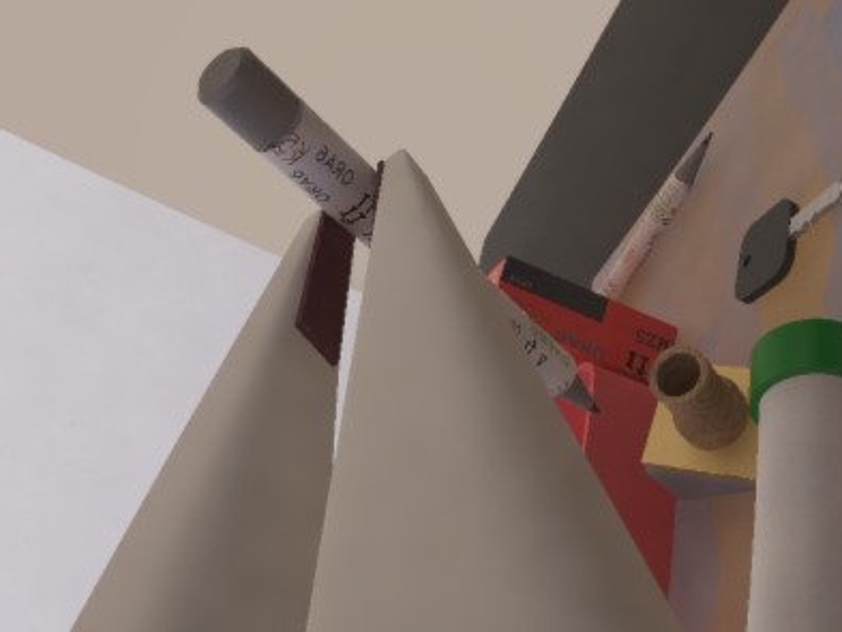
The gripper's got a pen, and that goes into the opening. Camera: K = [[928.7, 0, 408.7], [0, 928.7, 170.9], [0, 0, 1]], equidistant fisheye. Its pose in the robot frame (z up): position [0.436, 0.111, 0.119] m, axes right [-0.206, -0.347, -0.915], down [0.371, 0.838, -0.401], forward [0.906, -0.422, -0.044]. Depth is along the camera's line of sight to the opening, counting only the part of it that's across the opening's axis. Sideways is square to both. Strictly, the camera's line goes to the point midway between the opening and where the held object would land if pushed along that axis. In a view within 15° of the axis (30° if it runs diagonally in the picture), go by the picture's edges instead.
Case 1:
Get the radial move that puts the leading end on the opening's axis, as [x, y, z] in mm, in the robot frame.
[-8.7, -14.6, -7.7]
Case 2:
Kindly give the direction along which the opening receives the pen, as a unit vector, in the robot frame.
[0.66, 0.00, -0.75]
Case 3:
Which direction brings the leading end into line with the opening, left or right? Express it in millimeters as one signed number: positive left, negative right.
-18.6
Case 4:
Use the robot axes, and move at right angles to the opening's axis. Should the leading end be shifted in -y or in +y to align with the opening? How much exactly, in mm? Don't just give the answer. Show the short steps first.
Move right ≈ 18.6 mm, along [-0.41, -0.83, -0.37]
Move away from the camera ≈ -1.7 mm, along [0.62, -0.55, 0.55]
y: 18.6 × -0.83 + -1.7 × -0.55 = -14.5 mm
So: -y, 14.5 mm
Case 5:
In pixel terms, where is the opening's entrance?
[677, 373]
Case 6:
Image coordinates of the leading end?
[598, 412]
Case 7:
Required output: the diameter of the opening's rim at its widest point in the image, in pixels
48 px
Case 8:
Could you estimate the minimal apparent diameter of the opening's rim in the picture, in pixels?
40 px
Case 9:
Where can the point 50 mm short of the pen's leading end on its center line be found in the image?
[486, 313]
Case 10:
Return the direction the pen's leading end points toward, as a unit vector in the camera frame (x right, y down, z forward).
[0.55, 0.55, 0.63]
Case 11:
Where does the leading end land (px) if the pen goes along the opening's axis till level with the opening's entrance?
[614, 427]
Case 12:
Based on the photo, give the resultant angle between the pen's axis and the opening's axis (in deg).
0 degrees
